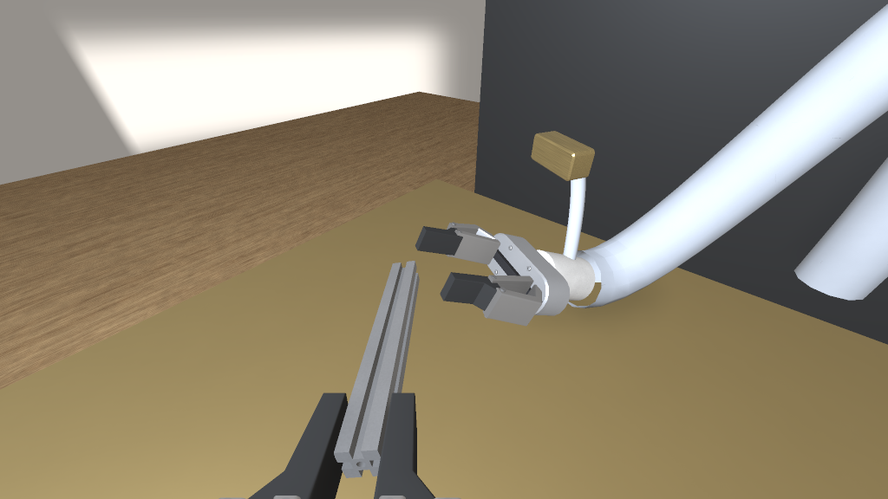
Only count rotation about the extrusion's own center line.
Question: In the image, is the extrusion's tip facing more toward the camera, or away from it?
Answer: away
